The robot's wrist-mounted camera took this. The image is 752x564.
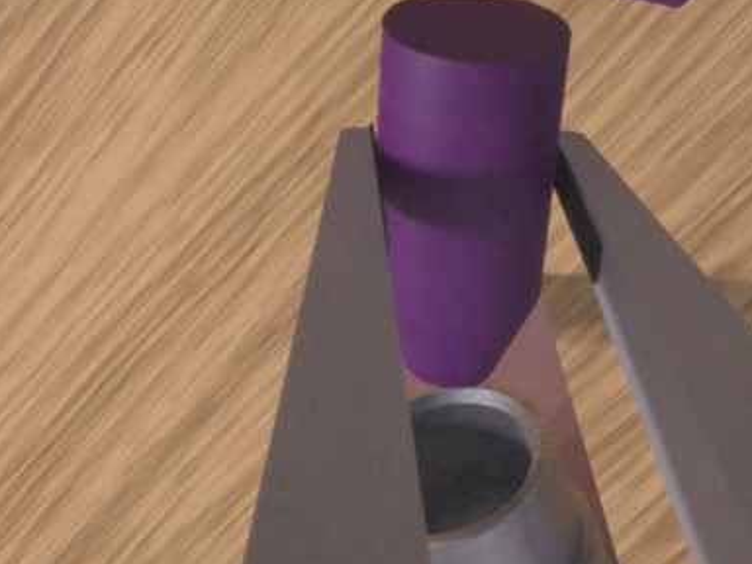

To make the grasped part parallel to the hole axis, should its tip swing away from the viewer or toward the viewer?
Toward
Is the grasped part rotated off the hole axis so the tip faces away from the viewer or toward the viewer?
Away
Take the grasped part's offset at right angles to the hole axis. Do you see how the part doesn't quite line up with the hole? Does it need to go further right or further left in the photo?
It needs to go further left.
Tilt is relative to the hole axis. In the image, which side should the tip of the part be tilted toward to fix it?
Right
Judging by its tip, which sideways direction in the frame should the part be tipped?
Right
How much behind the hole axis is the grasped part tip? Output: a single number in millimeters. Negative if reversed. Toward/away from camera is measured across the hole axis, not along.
1.6
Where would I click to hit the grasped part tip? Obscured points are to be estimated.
[448, 357]
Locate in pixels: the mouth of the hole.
[442, 456]
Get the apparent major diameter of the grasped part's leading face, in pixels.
92 px
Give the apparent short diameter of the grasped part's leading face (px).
59 px
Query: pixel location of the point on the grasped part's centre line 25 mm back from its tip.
[460, 211]
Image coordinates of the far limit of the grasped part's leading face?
[438, 328]
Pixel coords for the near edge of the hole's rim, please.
[464, 518]
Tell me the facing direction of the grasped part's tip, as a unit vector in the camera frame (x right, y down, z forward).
[-0.01, 0.92, 0.38]
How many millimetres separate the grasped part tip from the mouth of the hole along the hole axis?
14.7 mm
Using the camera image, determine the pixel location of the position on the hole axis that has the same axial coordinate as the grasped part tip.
[412, 378]
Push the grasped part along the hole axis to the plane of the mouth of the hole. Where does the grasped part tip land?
[476, 435]
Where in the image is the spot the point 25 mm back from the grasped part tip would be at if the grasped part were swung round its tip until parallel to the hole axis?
[395, 214]
